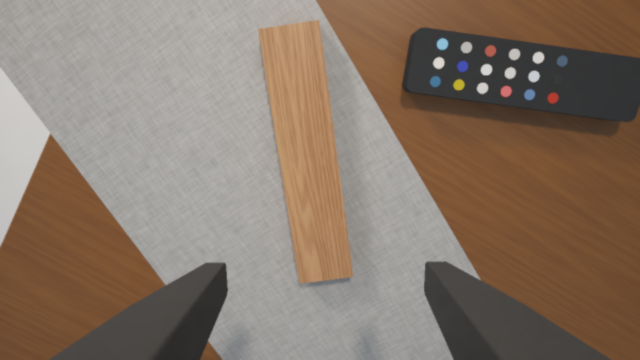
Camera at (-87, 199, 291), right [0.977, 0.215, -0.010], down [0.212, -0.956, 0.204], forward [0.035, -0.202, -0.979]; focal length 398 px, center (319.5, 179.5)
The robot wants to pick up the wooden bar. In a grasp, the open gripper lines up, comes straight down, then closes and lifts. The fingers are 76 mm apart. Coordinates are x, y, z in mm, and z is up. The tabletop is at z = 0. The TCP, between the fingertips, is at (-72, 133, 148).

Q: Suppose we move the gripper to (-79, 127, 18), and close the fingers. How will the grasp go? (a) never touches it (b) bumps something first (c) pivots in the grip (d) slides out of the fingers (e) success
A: a

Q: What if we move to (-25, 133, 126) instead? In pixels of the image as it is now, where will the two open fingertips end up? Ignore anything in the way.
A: (342, 277) and (514, 276)

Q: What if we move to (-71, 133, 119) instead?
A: (243, 250) and (410, 249)

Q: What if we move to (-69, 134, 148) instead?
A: (234, 276) and (432, 275)
